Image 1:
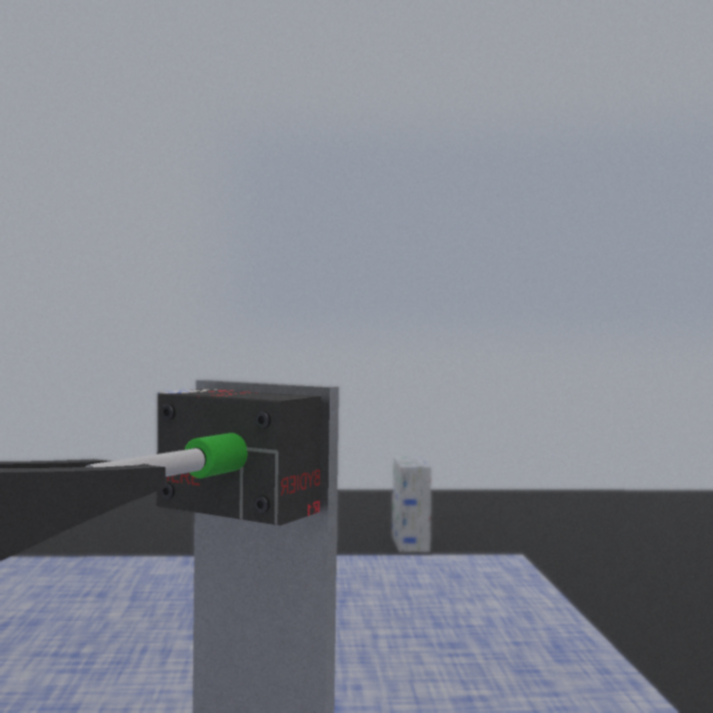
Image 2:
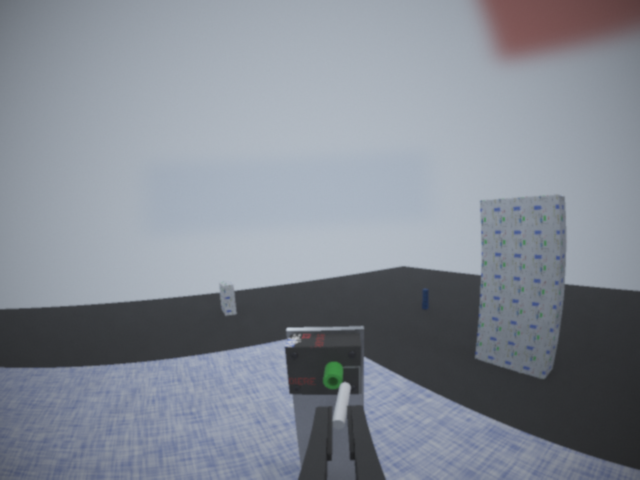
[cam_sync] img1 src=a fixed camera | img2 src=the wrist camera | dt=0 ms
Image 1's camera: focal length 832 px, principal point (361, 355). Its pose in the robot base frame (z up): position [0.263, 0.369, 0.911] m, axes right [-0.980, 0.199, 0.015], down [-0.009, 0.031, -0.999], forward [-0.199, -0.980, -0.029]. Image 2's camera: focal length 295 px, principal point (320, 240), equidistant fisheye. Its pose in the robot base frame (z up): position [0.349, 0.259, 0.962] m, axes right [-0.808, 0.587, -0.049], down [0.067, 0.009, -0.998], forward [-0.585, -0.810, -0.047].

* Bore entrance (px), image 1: (197, 458)
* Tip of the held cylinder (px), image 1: (196, 459)
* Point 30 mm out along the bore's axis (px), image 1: (113, 474)
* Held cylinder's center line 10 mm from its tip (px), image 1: (166, 464)
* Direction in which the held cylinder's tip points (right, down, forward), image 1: [0.56, -0.02, 0.83]
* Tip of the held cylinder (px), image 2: (345, 387)
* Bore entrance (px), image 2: (332, 381)
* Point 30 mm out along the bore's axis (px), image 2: (330, 412)
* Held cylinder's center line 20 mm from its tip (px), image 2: (341, 408)
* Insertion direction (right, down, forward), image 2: [0.08, -0.05, 1.00]
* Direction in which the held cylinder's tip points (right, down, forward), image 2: [0.17, -0.06, 0.98]
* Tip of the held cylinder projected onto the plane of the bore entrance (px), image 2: (345, 379)
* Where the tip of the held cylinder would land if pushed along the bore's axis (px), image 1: (217, 455)
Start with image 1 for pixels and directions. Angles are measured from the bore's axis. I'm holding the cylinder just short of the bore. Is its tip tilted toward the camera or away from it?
Toward the camera.
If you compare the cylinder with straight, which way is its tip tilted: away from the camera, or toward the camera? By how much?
Toward the camera, 4.9 degrees
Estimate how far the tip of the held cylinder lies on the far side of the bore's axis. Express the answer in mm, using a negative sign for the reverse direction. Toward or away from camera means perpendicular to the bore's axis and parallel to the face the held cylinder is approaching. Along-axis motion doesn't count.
-7.0
